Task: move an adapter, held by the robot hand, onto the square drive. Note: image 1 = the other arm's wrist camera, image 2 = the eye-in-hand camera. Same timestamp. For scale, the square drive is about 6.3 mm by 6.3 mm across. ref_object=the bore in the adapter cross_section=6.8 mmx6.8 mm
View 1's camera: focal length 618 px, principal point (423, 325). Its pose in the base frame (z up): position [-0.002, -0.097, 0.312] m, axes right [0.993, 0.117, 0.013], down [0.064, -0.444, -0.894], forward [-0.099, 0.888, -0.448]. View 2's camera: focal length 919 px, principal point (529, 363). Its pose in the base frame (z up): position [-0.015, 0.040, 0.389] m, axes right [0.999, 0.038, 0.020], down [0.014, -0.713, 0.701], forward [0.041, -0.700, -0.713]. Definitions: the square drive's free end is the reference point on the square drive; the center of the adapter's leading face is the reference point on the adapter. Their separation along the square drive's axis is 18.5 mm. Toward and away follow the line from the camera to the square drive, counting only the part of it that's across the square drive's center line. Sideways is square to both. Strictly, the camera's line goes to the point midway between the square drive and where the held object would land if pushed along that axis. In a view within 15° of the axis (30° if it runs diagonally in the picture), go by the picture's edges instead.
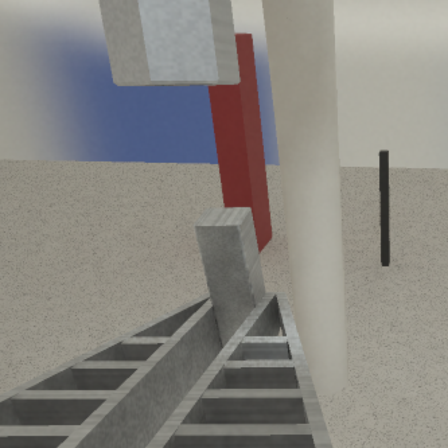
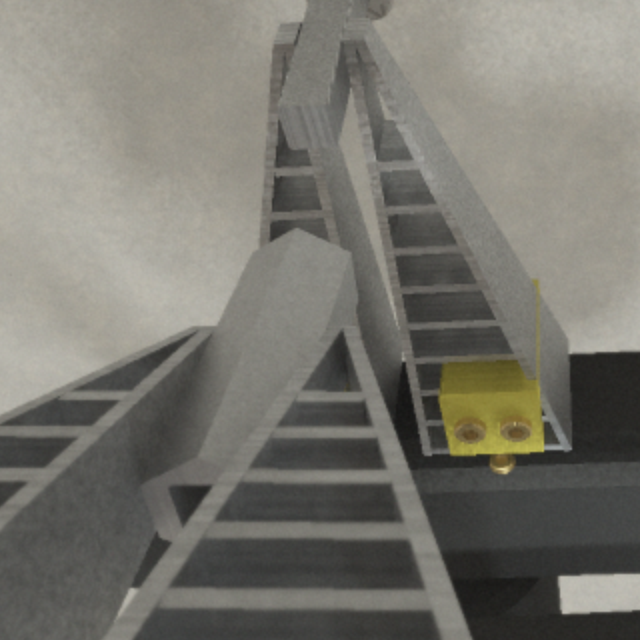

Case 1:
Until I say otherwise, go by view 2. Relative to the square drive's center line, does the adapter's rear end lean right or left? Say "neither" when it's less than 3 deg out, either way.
left
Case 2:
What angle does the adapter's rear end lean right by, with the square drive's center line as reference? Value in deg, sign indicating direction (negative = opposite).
-5
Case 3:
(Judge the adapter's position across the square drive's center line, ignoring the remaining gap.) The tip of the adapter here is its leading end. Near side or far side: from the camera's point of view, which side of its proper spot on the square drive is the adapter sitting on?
Far side
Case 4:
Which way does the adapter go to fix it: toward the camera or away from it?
Toward the camera, 6.3 mm.
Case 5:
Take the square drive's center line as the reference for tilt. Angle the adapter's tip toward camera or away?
toward
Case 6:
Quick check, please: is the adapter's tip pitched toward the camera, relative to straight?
No
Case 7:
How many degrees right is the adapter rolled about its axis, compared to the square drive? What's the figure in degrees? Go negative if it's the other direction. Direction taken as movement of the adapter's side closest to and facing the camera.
3
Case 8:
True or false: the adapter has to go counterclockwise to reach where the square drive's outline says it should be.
True.
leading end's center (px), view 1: (179, 84)
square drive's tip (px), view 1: (222, 216)
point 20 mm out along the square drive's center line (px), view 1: (190, 58)
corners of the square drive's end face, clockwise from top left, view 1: (206, 207), (251, 207), (240, 225), (192, 226)
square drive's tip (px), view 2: (308, 127)
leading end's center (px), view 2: (306, 275)
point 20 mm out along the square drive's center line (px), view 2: (280, 238)
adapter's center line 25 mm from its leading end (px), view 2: (251, 419)
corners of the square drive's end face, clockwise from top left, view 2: (275, 107), (327, 104), (339, 147), (289, 149)
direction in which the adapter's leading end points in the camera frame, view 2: [0.02, -0.62, 0.78]
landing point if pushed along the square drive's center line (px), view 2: (328, 174)
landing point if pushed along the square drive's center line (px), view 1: (213, 238)
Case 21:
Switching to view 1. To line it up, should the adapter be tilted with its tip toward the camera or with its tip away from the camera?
Tilt it 11° with its tip away from the camera.
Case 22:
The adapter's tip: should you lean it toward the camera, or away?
away
